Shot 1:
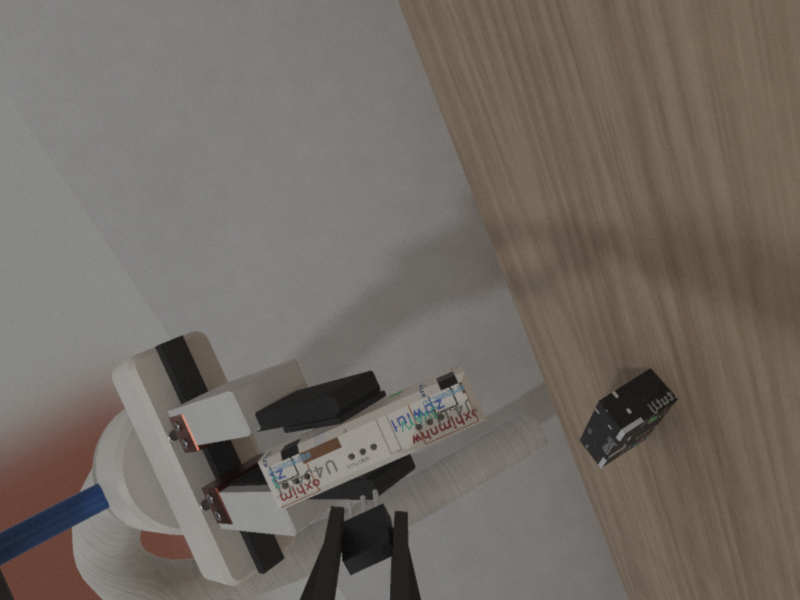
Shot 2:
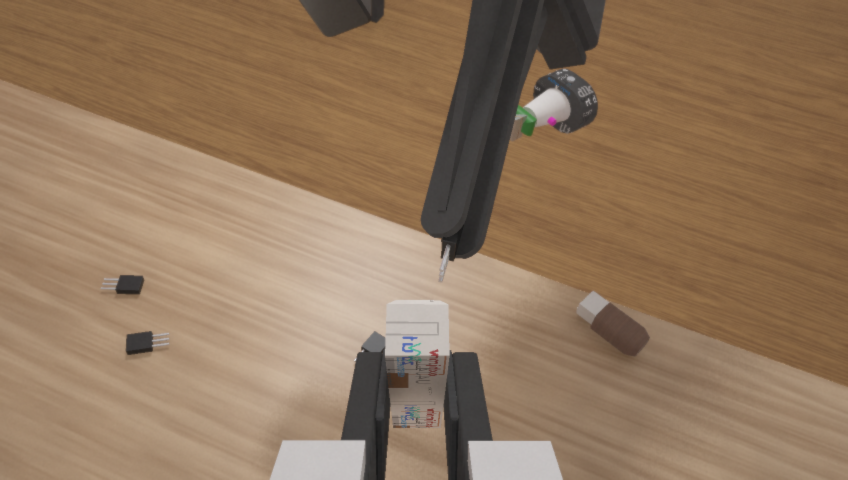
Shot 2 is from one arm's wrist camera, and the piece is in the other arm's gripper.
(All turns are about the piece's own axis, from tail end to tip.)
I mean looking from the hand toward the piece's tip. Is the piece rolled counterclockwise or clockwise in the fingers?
counterclockwise
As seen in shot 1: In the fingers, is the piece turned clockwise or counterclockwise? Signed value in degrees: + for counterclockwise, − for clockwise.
28.3
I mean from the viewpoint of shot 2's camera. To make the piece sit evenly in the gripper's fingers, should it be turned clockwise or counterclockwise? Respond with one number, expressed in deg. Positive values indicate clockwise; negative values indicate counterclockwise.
-28.3
